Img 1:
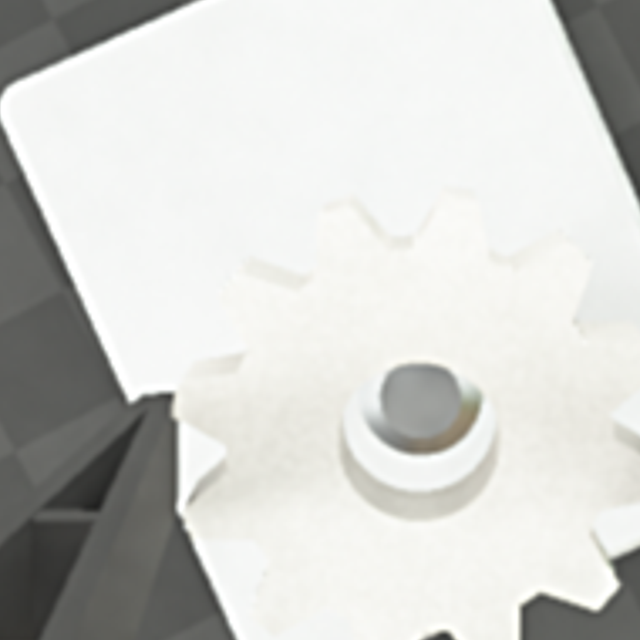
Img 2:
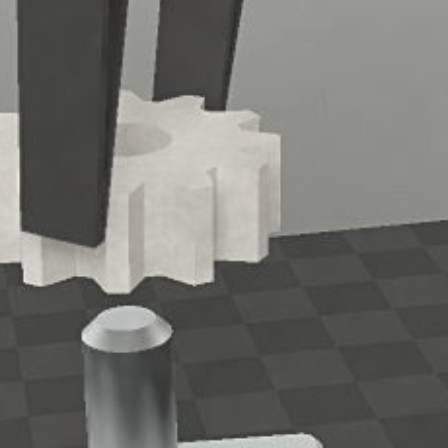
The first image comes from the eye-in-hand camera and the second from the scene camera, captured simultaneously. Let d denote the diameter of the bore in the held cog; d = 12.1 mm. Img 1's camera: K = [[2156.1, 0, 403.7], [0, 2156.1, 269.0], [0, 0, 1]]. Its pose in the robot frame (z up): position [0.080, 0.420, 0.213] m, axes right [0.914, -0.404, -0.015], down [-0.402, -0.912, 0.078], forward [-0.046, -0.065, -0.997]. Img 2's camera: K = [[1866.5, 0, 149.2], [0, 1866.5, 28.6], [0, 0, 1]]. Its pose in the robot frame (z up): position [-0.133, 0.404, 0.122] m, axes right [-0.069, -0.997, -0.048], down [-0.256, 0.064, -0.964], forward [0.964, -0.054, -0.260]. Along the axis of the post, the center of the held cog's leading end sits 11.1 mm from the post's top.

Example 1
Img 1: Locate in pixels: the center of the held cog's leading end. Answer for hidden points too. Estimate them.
(419, 415)

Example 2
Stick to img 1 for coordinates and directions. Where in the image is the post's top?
(420, 397)

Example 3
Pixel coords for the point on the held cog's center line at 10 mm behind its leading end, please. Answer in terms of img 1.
(419, 440)

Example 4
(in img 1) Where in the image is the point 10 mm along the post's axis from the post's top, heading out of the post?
(419, 414)

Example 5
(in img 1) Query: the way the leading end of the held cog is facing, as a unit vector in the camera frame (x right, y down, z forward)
[0.01, -0.12, 0.99]

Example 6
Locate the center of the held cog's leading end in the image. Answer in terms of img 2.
(120, 228)

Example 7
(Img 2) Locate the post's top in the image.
(125, 318)

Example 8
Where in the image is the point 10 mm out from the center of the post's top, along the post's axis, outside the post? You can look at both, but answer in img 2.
(121, 238)

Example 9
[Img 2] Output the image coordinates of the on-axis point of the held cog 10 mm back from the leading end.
(119, 146)

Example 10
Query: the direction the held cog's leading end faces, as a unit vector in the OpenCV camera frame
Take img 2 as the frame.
[0.01, 0.96, 0.27]

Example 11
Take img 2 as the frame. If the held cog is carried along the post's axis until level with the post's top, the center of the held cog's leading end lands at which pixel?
(125, 318)

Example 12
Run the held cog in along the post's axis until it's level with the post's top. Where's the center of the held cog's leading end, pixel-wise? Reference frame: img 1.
(420, 396)

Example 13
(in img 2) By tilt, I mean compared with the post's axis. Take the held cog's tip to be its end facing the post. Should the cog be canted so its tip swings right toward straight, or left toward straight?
Right

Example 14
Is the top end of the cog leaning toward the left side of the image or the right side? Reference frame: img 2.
Right side
